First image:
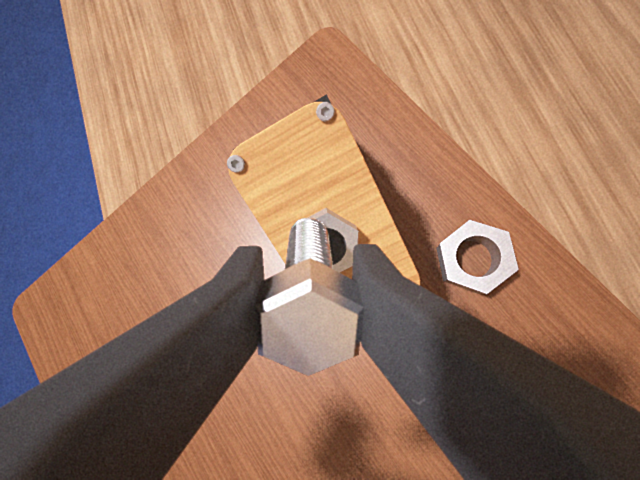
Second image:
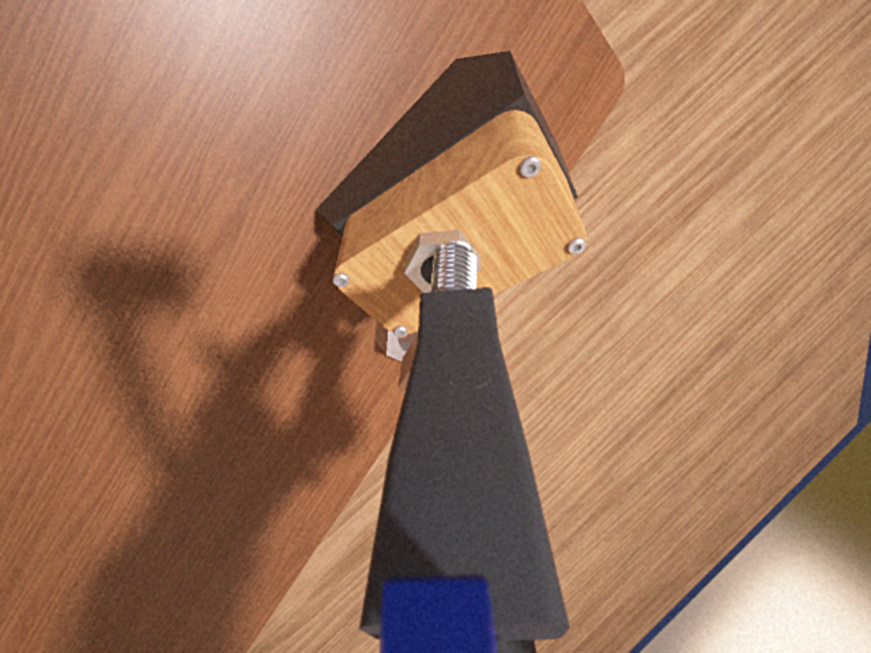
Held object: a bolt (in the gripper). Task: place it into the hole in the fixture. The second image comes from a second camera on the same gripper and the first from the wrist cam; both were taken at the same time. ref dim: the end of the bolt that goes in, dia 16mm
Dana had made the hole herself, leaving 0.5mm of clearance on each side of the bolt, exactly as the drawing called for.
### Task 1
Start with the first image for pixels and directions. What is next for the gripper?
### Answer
Swing the bolt's rear end 3.8 deg closer to the camera, pivoting on its leading end. Shift the bolt 6.4 mm right and 6.2 mm farther from the camera. Then slide it straight in.
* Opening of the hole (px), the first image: (325, 247)
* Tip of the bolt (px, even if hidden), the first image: (309, 235)
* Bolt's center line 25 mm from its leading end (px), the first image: (309, 264)
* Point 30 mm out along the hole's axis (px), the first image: (331, 281)
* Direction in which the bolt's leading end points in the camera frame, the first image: [-0.02, -0.42, 0.91]
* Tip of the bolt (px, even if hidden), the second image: (455, 256)
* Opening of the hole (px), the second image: (442, 270)
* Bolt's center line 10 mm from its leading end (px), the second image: (454, 274)
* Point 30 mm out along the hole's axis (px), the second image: (443, 328)
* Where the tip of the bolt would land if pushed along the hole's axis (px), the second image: (455, 255)
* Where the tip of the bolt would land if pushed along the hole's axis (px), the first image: (308, 234)
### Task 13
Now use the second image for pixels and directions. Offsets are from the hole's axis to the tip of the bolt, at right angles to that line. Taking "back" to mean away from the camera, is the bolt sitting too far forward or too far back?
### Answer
too far forward
